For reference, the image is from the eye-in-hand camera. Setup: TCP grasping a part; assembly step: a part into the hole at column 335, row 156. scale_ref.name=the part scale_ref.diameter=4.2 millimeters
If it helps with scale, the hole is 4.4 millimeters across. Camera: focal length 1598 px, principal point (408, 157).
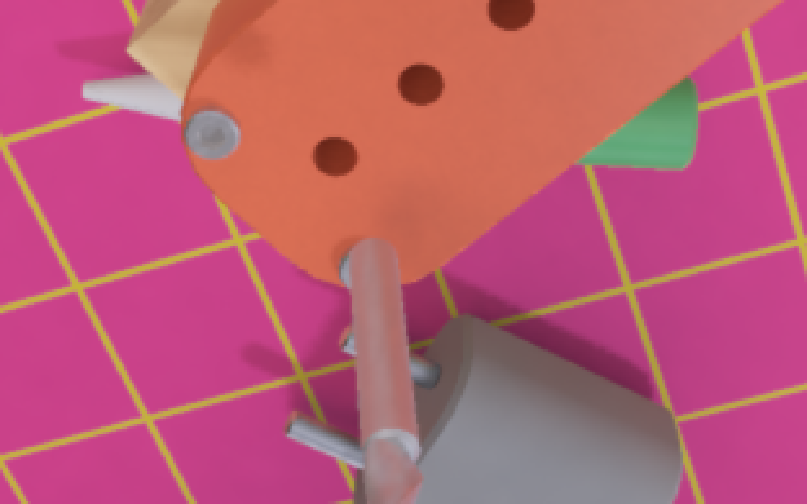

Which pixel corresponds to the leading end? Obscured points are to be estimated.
(372, 255)

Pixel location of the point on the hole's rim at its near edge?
(336, 136)

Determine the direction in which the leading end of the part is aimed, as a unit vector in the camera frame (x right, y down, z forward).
[-0.07, -0.49, 0.87]

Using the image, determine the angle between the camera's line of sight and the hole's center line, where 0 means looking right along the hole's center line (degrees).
29.1

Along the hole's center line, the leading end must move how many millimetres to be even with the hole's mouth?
17.8 mm

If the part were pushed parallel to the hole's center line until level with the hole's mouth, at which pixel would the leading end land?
(380, 155)

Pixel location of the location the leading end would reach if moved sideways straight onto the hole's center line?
(322, 256)

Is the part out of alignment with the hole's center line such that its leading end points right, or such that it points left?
left

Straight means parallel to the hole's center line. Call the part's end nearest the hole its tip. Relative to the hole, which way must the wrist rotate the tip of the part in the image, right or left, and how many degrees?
Right, 5.2 degrees

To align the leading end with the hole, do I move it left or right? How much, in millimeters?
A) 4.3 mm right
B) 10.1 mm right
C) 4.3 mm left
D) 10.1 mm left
C

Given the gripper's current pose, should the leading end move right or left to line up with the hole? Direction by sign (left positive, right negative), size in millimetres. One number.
4.3

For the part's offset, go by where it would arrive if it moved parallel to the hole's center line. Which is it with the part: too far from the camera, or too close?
Too close to the camera, 0.6 mm.

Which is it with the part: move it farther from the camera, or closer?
Move it farther from the camera, 0.6 mm.
